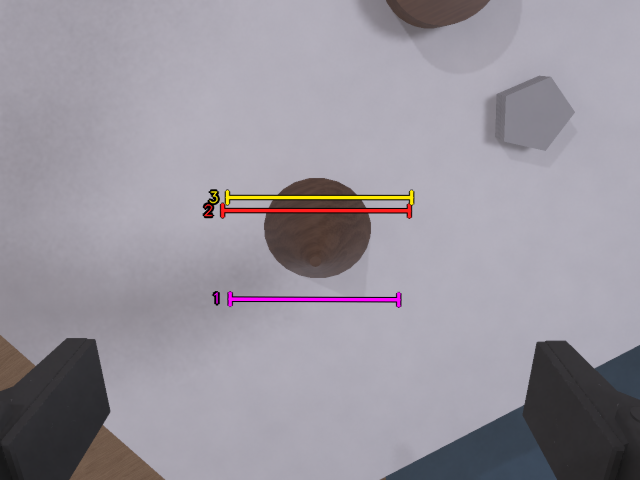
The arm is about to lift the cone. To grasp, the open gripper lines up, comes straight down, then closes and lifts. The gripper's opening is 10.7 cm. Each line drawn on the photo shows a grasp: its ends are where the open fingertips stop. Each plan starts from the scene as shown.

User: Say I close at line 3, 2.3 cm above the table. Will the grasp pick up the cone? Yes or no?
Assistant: No

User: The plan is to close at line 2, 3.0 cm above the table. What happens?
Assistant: It slips out as the fingers close.
